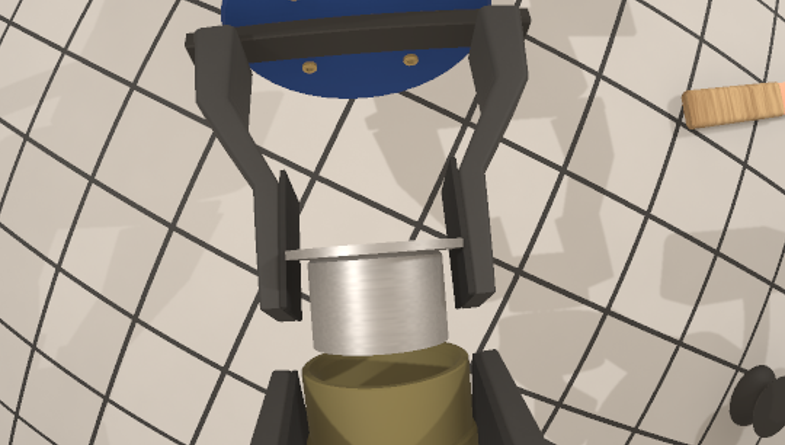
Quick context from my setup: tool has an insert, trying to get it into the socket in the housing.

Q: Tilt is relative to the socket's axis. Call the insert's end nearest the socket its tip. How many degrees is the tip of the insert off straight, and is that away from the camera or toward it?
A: 5°, toward the camera
